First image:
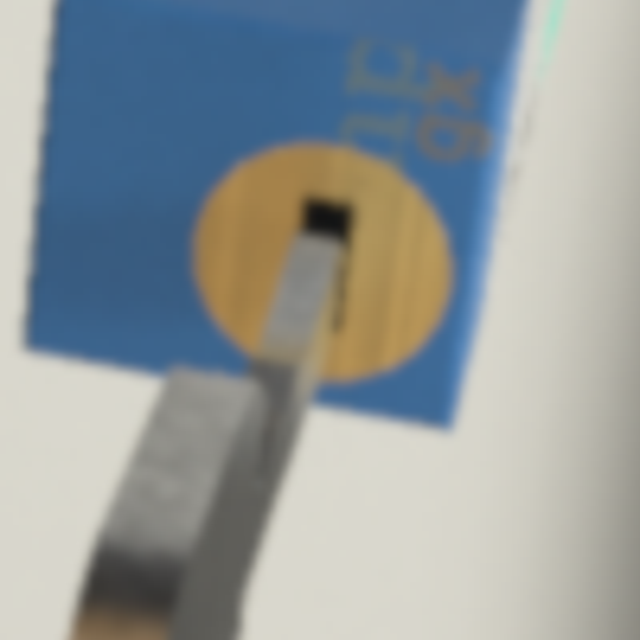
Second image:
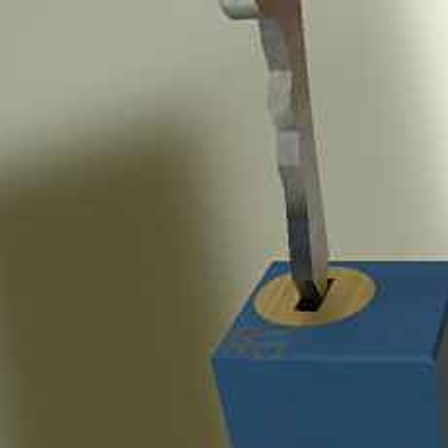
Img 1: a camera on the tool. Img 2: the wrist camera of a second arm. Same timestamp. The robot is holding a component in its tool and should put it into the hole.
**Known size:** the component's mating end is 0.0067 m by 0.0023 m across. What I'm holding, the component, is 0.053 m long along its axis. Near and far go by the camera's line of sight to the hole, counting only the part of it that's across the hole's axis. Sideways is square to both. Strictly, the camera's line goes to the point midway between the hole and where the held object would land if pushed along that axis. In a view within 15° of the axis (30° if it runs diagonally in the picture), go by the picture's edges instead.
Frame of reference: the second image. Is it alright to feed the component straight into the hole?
Yes. It's lined up and straight, so guide it straight in.

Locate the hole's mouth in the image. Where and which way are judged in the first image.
(321, 264)

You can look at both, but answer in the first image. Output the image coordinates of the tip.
(321, 264)

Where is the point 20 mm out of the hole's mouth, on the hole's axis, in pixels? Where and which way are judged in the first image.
(250, 458)

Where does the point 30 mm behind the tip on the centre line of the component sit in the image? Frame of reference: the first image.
(206, 577)

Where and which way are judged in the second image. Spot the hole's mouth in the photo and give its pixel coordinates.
(314, 294)

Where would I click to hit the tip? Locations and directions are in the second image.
(314, 293)

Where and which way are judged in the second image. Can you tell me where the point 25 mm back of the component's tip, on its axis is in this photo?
(283, 55)

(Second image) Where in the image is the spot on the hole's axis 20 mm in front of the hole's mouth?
(289, 108)

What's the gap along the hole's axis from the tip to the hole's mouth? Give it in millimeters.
0.1 mm

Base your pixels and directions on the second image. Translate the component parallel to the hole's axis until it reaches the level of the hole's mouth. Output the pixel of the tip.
(314, 294)

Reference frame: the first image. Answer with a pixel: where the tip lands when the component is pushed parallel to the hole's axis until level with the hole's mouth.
(321, 263)
